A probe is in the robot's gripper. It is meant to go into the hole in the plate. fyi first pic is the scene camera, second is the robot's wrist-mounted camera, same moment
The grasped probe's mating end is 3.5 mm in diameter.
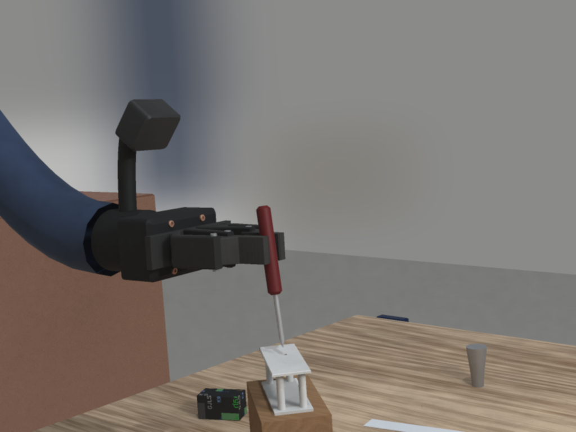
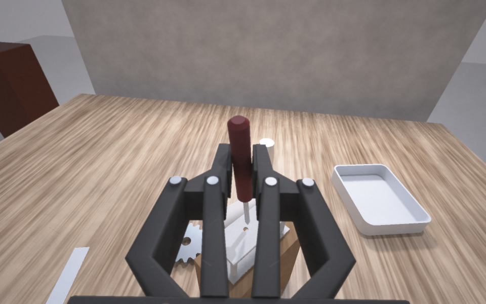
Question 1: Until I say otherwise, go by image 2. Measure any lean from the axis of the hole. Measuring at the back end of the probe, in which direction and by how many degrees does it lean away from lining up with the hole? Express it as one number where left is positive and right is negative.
+4°
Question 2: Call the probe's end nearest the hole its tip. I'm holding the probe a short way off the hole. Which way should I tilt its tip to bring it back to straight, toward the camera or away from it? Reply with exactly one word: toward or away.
toward
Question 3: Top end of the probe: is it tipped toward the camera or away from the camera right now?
toward
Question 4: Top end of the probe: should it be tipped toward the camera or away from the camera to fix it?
away
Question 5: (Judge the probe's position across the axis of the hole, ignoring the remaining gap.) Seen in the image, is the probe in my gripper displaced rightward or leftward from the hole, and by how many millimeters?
Rightward, 1.2 mm
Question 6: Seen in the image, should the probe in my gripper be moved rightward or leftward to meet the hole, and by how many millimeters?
Leftward, 1.2 mm
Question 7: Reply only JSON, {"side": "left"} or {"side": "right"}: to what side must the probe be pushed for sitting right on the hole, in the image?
{"side": "left"}
